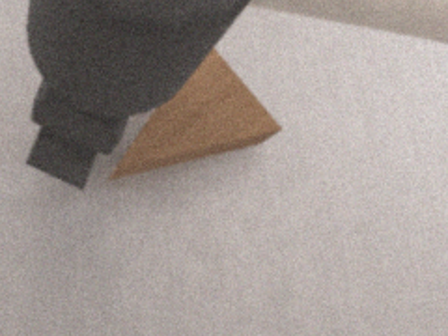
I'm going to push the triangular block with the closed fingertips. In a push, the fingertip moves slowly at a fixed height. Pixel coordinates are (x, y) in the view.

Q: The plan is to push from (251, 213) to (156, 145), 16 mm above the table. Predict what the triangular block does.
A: It slides, and turns clockwise by about 35° (seen from above).
